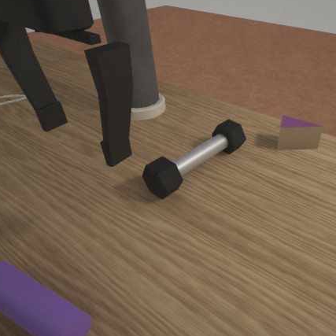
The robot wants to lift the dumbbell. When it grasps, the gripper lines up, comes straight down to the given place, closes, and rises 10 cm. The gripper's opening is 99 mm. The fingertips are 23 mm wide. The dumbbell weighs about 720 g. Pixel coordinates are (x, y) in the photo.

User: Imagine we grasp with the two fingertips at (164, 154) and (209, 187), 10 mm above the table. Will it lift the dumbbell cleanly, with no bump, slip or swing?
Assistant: Yes.
